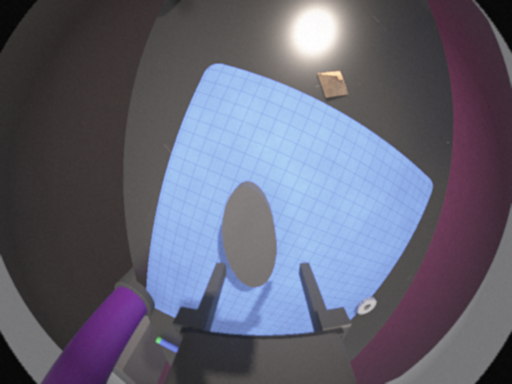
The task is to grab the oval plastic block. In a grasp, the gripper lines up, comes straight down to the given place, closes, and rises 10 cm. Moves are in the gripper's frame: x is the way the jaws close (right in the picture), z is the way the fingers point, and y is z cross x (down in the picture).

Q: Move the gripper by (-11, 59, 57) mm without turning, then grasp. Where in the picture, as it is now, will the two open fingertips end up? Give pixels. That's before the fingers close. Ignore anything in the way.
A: (229, 277) and (279, 278)

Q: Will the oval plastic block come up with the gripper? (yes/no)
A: no

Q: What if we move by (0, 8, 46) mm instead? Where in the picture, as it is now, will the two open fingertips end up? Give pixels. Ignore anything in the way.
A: (233, 250) and (291, 250)

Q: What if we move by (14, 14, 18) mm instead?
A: (243, 268) and (307, 267)

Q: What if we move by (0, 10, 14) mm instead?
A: (229, 267) and (295, 267)

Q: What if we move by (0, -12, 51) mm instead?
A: (233, 233) and (292, 233)

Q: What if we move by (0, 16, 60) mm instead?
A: (235, 250) and (289, 250)

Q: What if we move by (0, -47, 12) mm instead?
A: (224, 216) and (300, 216)

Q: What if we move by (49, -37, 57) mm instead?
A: (275, 212) and (331, 210)

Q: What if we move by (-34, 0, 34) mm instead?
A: (203, 248) and (263, 250)
